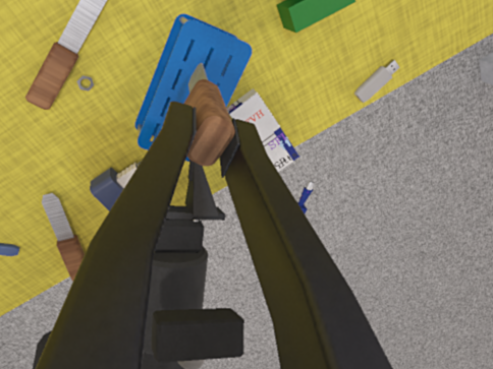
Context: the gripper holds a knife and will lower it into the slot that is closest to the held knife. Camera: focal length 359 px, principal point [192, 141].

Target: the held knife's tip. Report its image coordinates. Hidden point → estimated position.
[194, 71]

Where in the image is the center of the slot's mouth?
[188, 51]

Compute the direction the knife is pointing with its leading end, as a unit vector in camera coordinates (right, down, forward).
[-0.05, -0.42, 0.90]

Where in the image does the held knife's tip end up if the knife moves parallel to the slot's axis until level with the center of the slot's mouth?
[182, 55]

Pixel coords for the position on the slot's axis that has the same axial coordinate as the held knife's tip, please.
[201, 66]

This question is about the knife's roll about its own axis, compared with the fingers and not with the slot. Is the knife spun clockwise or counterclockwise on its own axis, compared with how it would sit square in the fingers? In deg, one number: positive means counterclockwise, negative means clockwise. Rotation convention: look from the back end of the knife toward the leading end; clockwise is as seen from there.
-13

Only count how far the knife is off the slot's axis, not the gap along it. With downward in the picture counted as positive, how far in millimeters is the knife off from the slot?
+3.1 mm

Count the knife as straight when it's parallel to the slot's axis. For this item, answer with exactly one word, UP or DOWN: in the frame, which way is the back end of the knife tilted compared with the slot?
UP

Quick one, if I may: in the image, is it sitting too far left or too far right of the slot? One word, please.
left

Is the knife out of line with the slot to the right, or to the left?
left

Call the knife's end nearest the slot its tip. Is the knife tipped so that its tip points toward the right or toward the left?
Its tip points toward the right.

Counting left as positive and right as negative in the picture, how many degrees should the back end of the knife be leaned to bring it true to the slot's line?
-9°
